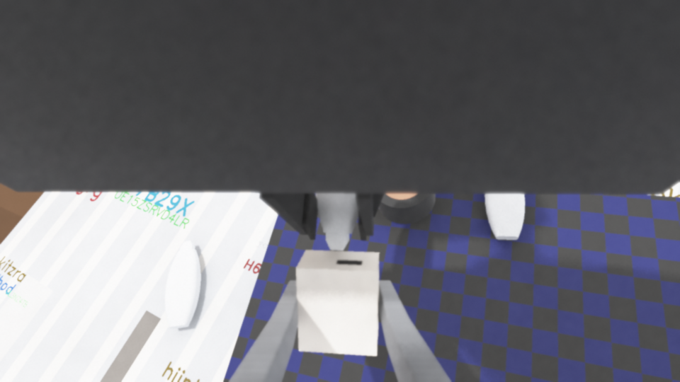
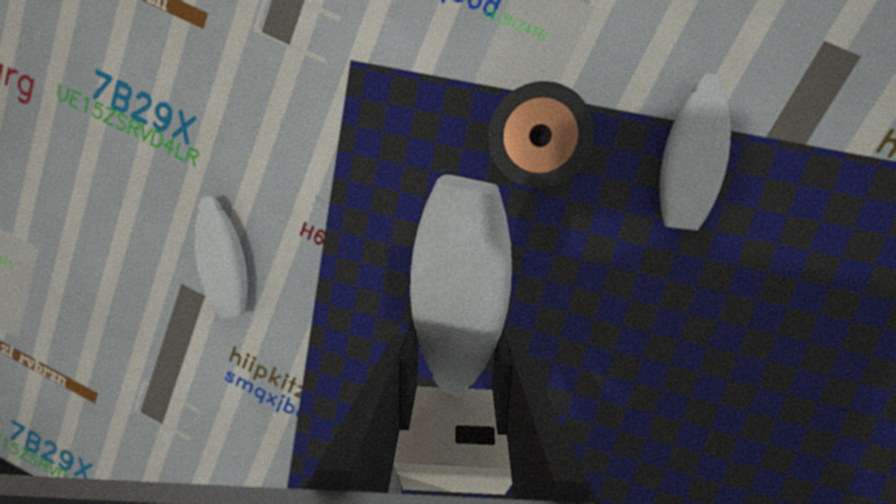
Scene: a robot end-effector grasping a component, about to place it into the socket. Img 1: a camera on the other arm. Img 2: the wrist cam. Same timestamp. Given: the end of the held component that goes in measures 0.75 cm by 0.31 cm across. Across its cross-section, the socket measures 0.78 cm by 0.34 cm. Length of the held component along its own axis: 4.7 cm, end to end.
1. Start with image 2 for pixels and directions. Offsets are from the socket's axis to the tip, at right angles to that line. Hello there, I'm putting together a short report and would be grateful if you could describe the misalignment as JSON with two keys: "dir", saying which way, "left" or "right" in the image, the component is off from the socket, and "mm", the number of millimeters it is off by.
{"dir": "left", "mm": 6.0}
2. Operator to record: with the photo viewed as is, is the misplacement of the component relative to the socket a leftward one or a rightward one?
Leftward
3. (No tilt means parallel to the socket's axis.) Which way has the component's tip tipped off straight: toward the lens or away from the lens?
Toward the lens, by 20.8°.
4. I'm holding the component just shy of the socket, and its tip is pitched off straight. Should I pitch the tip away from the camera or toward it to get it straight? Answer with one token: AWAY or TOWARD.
AWAY
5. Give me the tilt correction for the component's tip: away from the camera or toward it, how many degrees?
Away from the camera, 20.8°
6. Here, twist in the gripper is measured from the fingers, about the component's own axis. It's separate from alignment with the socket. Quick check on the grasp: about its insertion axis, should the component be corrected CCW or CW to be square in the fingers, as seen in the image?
CCW
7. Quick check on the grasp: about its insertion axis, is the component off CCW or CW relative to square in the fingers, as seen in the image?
CW
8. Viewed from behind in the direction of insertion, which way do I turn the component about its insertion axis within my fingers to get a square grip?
Anticlockwise
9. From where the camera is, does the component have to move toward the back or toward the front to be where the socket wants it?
front
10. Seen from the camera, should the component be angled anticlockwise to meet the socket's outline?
Yes
